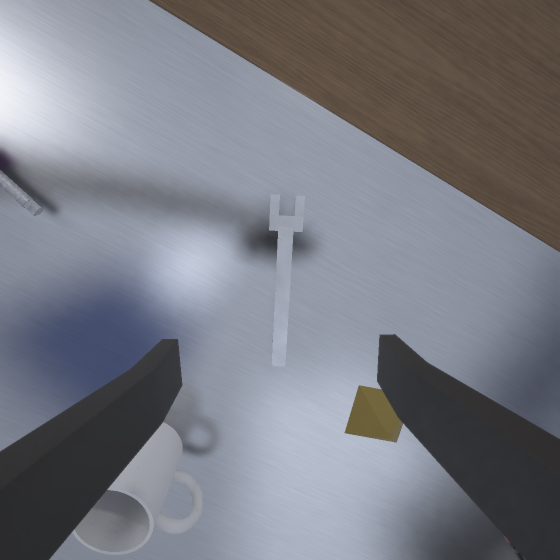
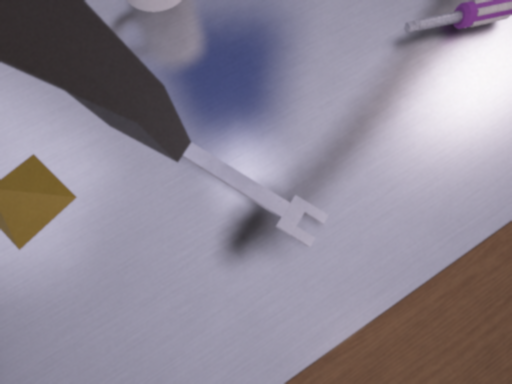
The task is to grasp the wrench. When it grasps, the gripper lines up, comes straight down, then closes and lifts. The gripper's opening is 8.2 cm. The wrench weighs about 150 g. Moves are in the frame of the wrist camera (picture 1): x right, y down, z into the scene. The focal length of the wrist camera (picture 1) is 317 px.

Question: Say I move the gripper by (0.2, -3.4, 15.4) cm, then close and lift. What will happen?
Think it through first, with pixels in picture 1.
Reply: Open fingertips: (236, 280) and (327, 278)
Their height above the table: 1.2 cm
Way in: clear.
Between the pads: nothing. They close 0.4 cm short of it.
Answer: The fingers miss it, and close on air.

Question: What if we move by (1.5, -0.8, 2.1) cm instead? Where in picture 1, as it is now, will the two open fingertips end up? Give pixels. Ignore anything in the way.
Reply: (224, 333) and (394, 330)

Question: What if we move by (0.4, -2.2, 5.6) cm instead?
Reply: (217, 300) and (356, 297)

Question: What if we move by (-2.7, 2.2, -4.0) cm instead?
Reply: (42, 476) and (328, 469)

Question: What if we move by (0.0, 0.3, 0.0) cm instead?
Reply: (180, 369) and (378, 365)

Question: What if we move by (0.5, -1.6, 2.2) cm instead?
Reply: (204, 316) and (374, 313)

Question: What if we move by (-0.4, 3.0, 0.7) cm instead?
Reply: (176, 427) and (364, 423)

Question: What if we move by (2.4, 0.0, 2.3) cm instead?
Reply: (244, 350) and (412, 346)
